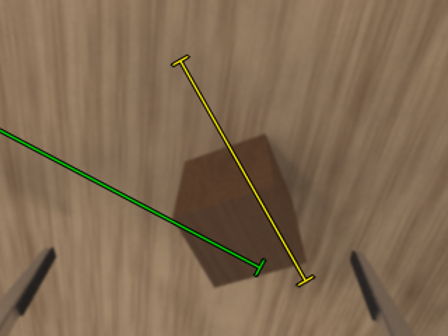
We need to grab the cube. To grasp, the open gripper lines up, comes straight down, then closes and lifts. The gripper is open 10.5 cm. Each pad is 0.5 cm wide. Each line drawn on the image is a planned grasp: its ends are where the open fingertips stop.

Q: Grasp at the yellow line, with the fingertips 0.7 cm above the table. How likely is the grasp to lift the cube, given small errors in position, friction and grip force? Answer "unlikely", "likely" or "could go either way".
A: likely
